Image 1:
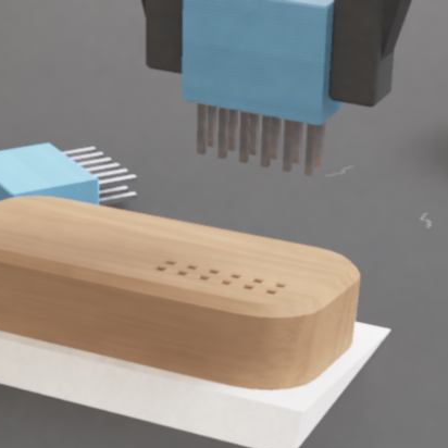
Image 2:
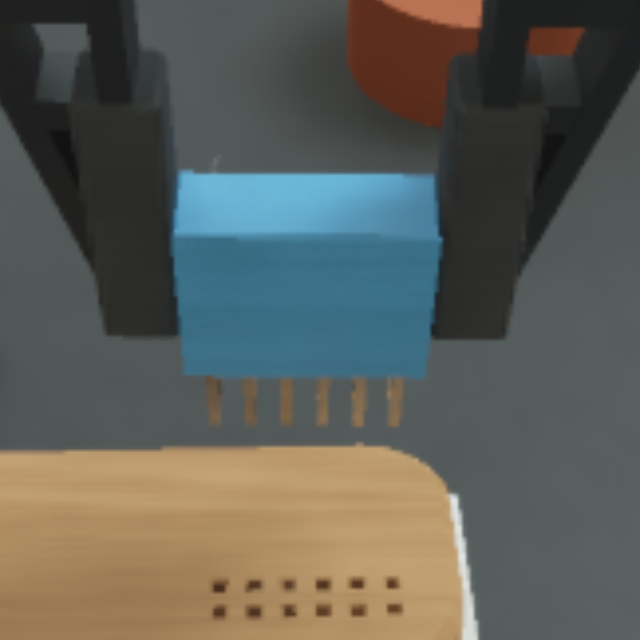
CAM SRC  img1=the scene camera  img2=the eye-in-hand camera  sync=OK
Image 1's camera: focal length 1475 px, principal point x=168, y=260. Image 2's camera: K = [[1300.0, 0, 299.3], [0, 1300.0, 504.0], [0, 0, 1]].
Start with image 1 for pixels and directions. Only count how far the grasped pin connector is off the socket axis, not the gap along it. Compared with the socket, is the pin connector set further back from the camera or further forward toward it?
Further back
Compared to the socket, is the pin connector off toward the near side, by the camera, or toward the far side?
Toward the far side, 11 mm.
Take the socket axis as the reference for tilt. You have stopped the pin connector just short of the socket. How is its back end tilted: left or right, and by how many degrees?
Left, 2°
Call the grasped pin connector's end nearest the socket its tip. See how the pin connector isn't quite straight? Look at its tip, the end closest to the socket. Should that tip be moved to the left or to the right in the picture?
Left
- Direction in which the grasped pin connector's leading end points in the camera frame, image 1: [-0.01, 0.90, 0.44]
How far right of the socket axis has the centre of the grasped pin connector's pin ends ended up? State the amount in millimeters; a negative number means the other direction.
5
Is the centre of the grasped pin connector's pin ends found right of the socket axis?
Yes
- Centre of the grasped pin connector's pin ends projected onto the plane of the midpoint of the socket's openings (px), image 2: x=306, y=516
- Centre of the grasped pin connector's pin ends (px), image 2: x=304, y=407
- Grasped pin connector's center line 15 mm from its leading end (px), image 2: x=305, y=297
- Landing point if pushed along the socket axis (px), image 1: x=251, y=257
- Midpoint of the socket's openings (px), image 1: x=219, y=276
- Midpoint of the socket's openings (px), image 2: x=305, y=597
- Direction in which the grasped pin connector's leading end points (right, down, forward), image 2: [0.00, 0.60, 0.80]
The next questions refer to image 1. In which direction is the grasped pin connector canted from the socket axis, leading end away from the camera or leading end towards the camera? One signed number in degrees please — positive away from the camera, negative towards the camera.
8
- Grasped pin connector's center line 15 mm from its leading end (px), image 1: x=262, y=63
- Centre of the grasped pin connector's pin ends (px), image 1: x=259, y=159
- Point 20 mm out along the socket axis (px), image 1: x=229, y=142
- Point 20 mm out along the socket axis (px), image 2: x=303, y=450
